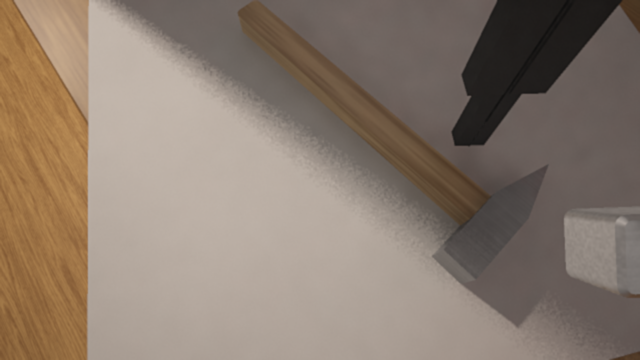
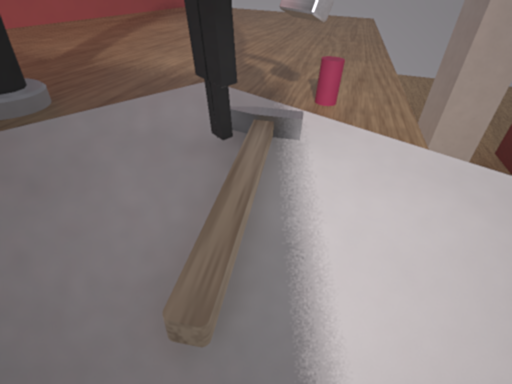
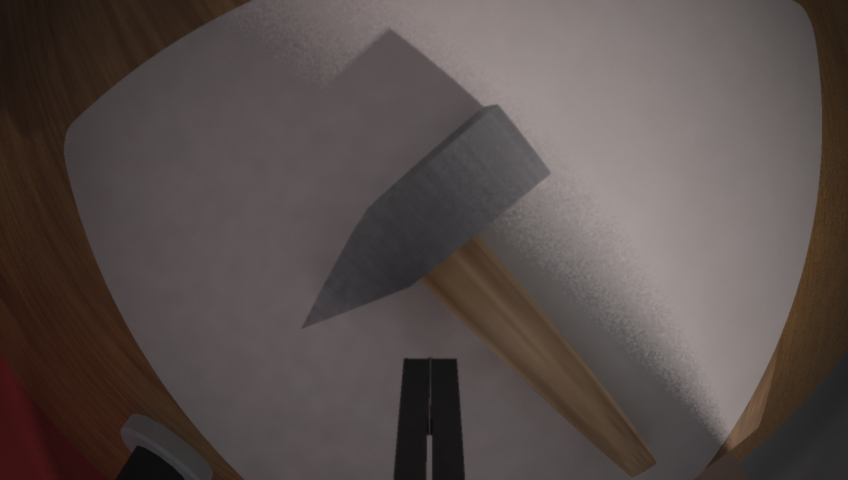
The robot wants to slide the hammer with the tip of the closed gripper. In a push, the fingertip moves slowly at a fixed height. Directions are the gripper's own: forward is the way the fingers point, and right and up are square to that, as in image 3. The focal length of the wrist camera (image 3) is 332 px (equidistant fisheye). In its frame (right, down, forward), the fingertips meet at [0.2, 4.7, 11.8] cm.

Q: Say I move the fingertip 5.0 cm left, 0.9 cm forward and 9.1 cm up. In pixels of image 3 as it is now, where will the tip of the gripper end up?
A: [262, 111]

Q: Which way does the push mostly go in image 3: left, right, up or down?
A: up

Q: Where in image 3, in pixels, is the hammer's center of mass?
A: [458, 255]

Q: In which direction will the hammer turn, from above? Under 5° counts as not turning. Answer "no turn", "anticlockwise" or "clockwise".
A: clockwise

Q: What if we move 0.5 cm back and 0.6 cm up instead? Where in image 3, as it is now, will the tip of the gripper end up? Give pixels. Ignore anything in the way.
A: [430, 368]
